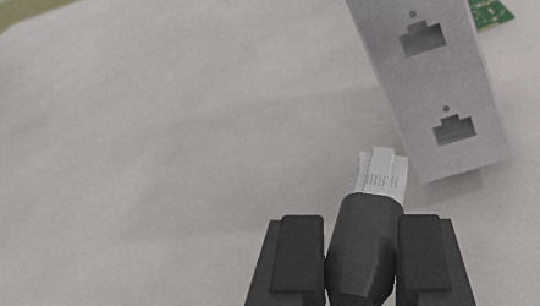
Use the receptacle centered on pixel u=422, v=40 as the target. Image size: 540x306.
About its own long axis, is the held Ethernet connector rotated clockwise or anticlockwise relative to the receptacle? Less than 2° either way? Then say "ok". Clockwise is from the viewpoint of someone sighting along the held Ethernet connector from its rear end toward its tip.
Clockwise
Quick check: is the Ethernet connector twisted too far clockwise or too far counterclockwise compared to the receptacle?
clockwise
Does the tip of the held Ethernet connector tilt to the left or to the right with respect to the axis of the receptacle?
Right
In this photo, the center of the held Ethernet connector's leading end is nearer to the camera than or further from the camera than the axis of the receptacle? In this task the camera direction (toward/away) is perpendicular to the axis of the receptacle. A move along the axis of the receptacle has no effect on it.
Further
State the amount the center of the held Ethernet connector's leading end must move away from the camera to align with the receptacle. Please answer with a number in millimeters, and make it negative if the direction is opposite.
-15.2
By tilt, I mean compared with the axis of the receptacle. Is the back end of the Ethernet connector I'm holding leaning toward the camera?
No.
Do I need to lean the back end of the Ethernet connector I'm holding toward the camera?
Yes.
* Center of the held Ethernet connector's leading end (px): (383, 163)
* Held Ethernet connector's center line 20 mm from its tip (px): (368, 229)
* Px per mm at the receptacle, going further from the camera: 3.2
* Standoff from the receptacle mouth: 32.7 mm
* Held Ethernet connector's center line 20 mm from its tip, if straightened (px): (386, 223)
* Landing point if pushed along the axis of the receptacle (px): (379, 93)
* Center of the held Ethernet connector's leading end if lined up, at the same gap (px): (435, 103)
